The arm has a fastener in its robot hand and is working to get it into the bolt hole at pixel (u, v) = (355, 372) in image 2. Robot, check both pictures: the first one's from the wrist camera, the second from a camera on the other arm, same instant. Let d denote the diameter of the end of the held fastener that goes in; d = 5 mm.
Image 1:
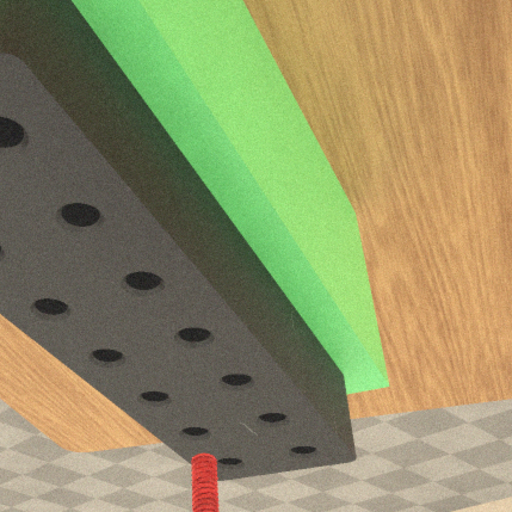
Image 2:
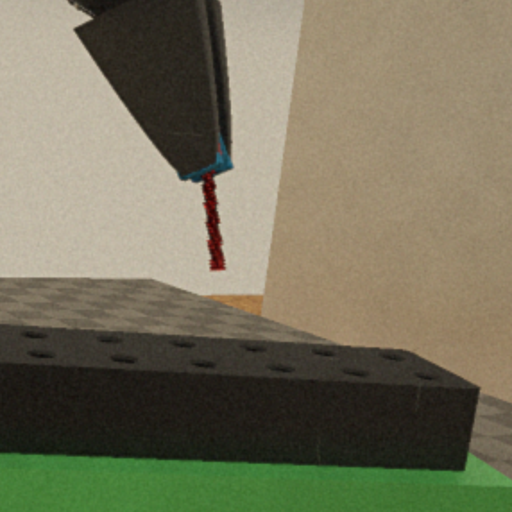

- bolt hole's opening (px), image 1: x=195, y=433
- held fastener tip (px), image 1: x=204, y=460
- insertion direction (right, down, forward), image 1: [0.05, -0.75, 0.66]
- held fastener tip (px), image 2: x=218, y=270
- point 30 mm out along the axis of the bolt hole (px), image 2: x=372, y=264
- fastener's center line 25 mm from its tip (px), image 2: x=208, y=182
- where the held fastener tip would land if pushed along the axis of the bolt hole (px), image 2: x=208, y=346
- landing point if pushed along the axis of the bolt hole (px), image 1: x=202, y=355
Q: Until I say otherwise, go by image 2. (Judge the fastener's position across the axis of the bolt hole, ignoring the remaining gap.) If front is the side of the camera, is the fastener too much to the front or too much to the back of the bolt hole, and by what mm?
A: Too much to the back, 3.8 mm.
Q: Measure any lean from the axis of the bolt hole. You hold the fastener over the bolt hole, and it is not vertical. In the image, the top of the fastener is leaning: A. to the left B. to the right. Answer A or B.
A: A
